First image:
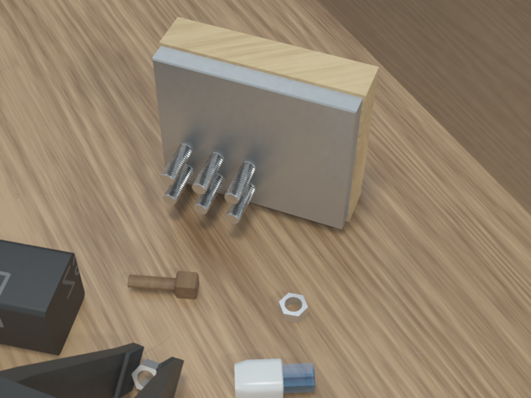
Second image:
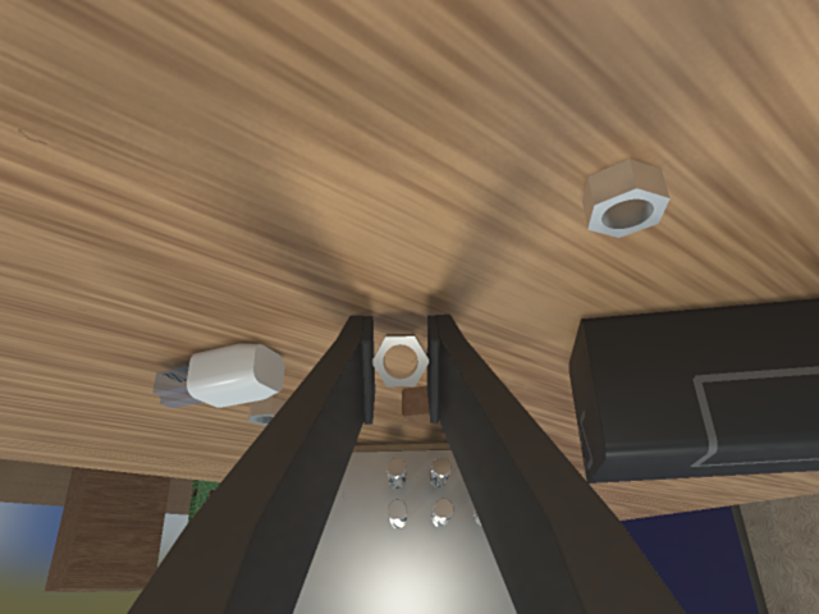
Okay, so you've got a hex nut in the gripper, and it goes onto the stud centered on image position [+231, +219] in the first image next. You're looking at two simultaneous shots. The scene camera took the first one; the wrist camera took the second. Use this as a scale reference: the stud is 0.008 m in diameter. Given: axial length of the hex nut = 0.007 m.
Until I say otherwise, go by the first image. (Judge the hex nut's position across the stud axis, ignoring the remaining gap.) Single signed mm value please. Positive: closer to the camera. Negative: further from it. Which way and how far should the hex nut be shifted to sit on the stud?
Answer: 9.6

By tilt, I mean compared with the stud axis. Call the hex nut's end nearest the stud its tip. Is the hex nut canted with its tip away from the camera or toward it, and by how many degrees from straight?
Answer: Tip away from the camera, 31°

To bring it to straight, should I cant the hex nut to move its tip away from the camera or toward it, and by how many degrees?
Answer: Tip toward the camera, 31°
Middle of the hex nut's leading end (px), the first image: (151, 372)
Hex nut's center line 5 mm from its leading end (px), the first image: (147, 377)
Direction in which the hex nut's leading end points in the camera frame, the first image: [0.28, -0.26, 0.93]
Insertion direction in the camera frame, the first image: [0.36, -0.70, 0.61]
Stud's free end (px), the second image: (396, 467)
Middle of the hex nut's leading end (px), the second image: (401, 357)
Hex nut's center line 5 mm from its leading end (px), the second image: (400, 360)
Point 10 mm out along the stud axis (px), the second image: (396, 462)
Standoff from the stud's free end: 92.7 mm
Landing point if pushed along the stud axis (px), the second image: (402, 444)
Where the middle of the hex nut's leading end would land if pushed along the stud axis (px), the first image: (227, 229)

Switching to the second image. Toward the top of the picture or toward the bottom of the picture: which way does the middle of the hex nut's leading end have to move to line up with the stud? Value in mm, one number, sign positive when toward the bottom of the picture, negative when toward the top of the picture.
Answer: 9.3
